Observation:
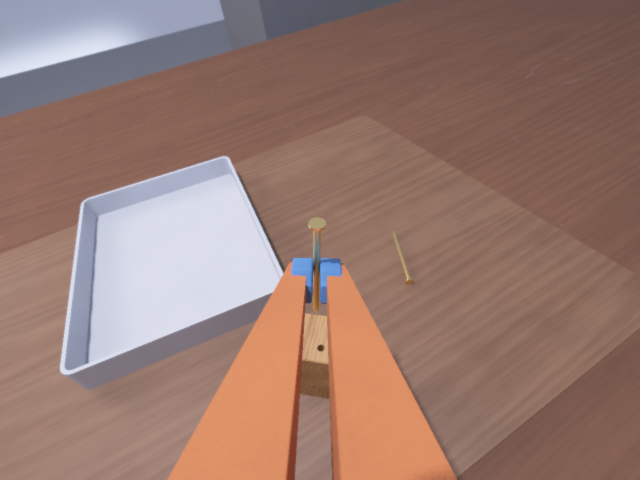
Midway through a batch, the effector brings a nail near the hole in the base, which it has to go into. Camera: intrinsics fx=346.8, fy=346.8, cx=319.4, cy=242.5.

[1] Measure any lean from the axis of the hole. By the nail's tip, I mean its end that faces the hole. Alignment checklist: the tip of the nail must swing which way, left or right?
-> right

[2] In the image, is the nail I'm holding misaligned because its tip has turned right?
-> No

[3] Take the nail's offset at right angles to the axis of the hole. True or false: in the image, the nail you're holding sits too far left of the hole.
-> False

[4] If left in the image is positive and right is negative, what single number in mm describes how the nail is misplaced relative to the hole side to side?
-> -1.3 mm

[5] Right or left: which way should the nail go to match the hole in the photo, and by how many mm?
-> Left, 1.3 mm

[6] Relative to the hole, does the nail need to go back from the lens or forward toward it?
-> Forward toward the lens, 4.4 mm.
